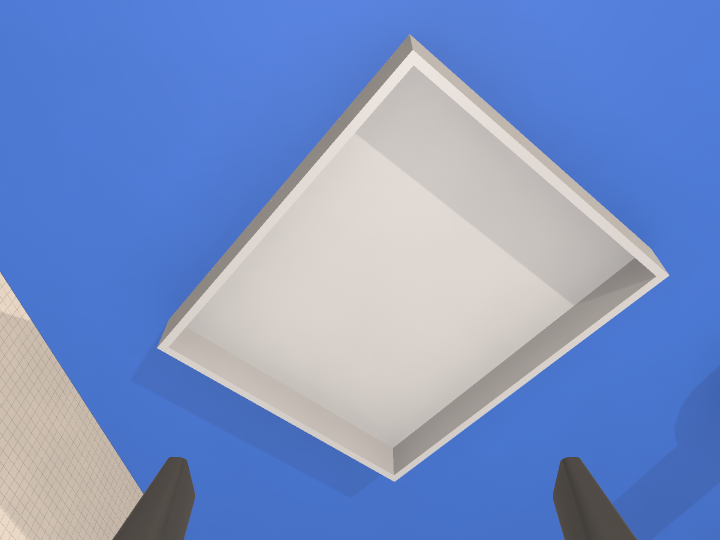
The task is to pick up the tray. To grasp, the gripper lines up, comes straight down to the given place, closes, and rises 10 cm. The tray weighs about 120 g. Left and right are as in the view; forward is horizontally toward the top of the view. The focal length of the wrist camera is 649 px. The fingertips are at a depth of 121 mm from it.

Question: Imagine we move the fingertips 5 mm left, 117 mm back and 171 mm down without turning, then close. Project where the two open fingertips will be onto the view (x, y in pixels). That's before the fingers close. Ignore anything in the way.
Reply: (292, 352) and (427, 352)

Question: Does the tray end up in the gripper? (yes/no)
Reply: no

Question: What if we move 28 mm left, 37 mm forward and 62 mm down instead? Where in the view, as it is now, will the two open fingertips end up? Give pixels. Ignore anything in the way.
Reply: (108, 158) and (397, 156)
